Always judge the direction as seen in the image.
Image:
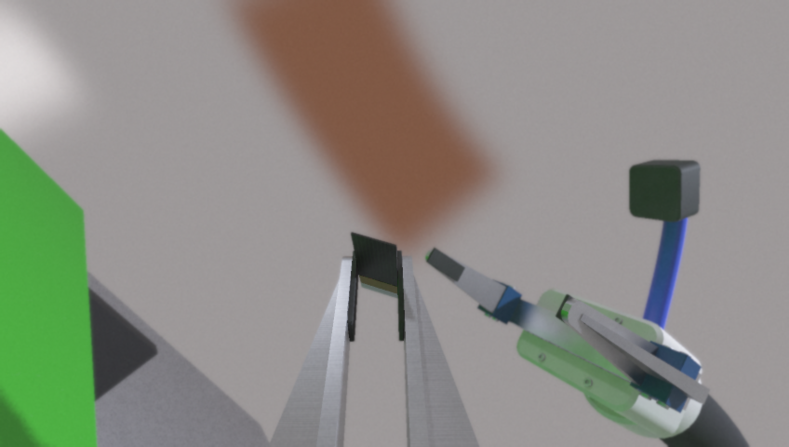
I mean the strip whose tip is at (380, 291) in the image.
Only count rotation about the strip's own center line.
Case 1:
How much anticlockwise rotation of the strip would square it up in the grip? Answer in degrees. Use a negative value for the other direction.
20.0
